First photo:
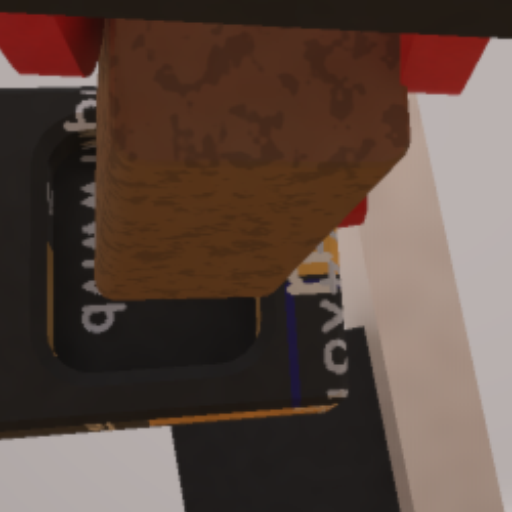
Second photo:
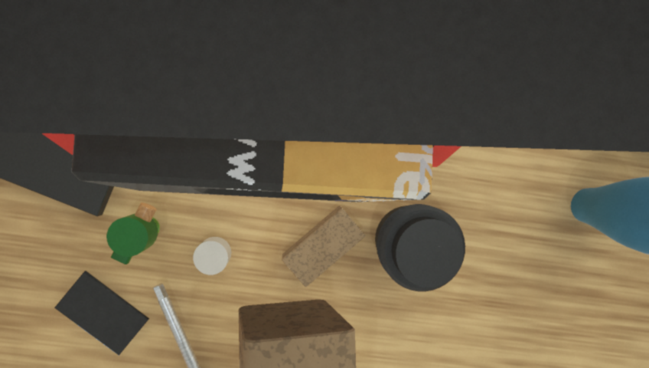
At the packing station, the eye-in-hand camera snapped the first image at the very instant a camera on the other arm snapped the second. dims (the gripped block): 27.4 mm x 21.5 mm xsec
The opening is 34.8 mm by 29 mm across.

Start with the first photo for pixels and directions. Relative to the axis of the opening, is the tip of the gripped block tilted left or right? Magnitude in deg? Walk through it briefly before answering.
Tip at (188, 184)
30 mm back along its center line: (217, 105)
If it were straight, that would be at (192, 101)
The difference has a component of 25.5 px right
At about 10.62 px/mm, that's 25.5 / 10.62 = 2.4 mm
Its tail end leans asin(2.4 / 30) = 5° that way, so its tip points left
So: Left, 5 deg
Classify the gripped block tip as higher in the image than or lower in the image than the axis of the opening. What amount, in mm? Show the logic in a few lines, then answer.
Tip at (188, 184), opening at (153, 240)
Gap along the axis ≈ 26.0 mm
Pushed straight in, it lands at (186, 233)
Its miss has a component of 8.2 px up in the image
Scale that way ≈ 6.99 px/mm
Offset = 8.2 / 6.99 = 1.2 mm
So: Higher, 1.2 mm
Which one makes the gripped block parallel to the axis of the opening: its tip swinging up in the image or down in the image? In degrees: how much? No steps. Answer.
0 deg
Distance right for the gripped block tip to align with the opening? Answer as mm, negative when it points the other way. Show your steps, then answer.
Tip at (188, 184), opening at (153, 240)
Gap along the axis ≈ 26.0 mm
Pushed straight in, it lands at (186, 233)
Its miss has a component of 32.4 px right
Scale that way ≈ 7.26 px/mm
Offset = 32.4 / 7.26 = 4.5 mm
So: -4.5
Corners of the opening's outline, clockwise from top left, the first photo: (45, 125), (250, 119), (264, 358), (45, 374)
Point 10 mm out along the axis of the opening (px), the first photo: (152, 223)
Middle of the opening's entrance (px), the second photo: (276, 195)
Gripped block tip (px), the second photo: (291, 316)
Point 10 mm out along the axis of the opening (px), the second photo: (273, 241)
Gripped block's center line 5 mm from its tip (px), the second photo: (291, 340)
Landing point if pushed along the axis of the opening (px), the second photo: (297, 196)
